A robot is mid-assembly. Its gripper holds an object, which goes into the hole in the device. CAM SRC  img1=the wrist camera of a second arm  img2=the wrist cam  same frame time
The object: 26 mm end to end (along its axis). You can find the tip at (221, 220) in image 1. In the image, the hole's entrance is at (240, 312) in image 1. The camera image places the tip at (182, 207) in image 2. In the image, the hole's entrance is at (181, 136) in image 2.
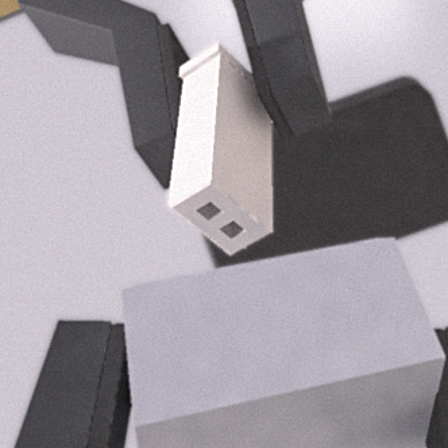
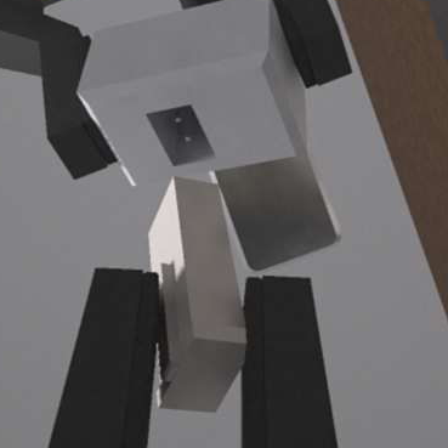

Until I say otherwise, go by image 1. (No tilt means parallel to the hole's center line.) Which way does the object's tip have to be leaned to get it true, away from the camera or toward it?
Away

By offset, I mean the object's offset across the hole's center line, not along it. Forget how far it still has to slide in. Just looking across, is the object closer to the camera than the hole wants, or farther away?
closer

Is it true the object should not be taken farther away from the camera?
No
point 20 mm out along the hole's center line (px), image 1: (211, 182)
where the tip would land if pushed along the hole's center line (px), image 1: (236, 290)

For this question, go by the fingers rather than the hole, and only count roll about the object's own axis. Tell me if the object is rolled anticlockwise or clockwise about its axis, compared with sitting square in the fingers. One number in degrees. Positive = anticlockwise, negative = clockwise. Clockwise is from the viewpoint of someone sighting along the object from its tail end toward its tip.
-18
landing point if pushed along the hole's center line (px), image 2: (188, 155)
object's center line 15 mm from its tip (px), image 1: (225, 135)

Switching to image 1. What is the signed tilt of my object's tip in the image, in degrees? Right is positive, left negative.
-12°

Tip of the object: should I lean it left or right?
Right.
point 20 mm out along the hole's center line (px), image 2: (167, 249)
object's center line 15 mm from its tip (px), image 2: (194, 294)

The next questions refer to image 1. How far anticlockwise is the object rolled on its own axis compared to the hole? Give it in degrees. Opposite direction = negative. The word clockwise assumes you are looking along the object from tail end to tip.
-39
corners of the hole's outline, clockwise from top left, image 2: (145, 113), (191, 104), (217, 158), (173, 166)
